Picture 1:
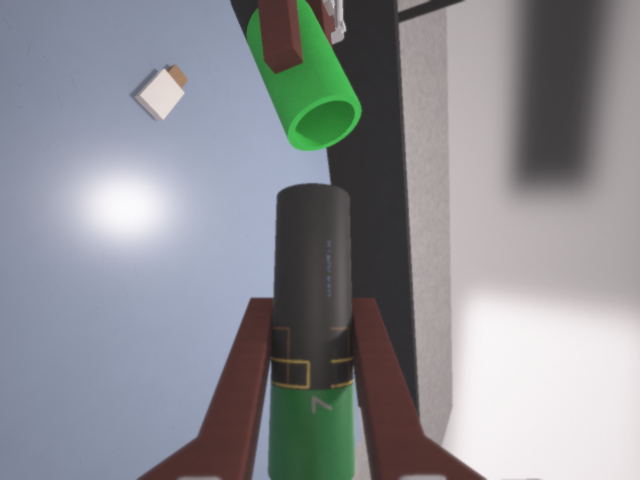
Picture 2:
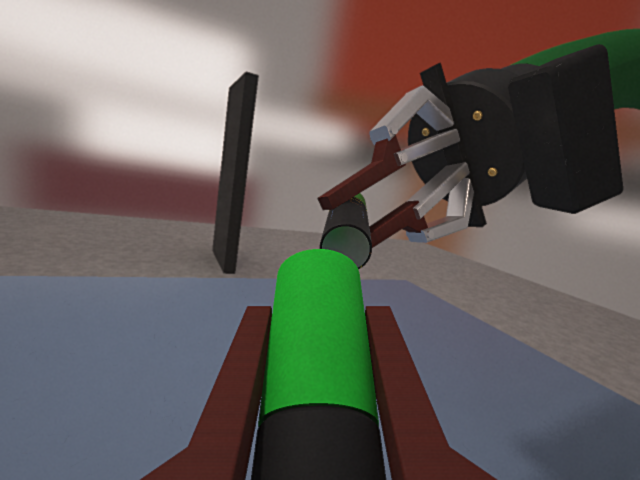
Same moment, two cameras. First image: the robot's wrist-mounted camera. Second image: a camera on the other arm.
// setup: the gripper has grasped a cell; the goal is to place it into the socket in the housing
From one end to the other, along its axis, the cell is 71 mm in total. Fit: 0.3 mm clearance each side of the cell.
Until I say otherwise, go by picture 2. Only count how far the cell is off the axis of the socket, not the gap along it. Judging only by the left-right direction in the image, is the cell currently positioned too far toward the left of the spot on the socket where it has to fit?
No

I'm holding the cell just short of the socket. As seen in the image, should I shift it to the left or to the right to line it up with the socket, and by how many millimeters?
To the left, 10.0 mm

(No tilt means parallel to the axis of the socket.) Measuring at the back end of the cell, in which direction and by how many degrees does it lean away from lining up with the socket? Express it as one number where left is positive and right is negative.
-5°

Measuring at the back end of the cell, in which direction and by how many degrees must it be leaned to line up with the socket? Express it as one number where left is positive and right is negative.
+5°

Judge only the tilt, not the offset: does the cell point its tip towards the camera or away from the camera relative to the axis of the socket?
Towards

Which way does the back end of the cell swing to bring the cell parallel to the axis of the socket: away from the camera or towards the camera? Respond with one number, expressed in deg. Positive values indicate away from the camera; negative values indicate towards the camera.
-21

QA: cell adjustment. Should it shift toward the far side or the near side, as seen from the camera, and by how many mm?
Near side, 10.9 mm

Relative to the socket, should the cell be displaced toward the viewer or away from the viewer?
Toward the viewer

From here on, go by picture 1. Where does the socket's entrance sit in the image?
[324, 125]

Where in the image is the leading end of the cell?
[312, 197]

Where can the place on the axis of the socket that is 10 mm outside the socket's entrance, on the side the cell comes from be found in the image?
[336, 150]

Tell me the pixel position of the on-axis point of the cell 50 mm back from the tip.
[312, 381]

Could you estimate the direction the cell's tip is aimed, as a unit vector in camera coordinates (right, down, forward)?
[0.00, -0.97, 0.23]

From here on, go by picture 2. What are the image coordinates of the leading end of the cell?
[345, 249]

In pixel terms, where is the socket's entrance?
[318, 279]

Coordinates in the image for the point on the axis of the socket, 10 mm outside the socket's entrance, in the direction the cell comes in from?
[318, 257]

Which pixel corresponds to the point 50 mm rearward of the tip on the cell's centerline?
[347, 214]

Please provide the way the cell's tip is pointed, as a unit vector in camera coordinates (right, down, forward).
[-0.10, 0.36, -0.93]

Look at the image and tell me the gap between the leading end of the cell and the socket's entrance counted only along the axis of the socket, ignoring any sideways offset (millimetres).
25.1 mm

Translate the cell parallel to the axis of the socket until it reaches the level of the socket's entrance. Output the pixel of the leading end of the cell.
[350, 299]

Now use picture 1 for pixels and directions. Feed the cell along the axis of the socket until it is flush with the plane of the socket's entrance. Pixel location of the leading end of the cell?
[283, 128]
